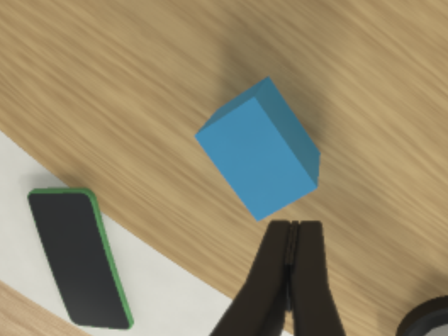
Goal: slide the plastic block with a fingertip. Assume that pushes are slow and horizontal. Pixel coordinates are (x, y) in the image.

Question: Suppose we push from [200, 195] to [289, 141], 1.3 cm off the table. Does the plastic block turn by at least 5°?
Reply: Yes
